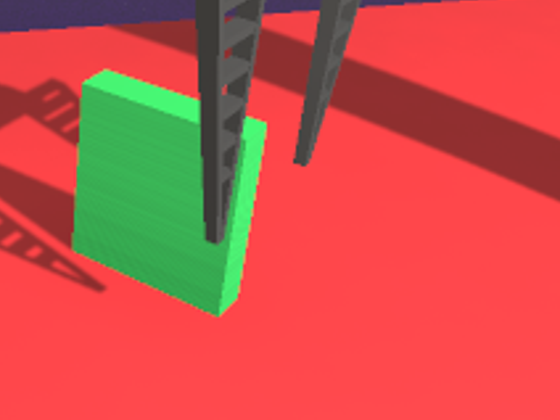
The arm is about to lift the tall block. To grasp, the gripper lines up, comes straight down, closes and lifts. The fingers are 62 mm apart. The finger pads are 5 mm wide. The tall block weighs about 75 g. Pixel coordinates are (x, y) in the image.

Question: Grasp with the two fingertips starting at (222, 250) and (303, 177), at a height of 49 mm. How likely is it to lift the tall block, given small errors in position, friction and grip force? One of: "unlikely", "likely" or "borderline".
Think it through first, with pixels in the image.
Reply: Way in: clear.
Between the pads: nothing. They close 6 mm to the side of it.
Answer: unlikely
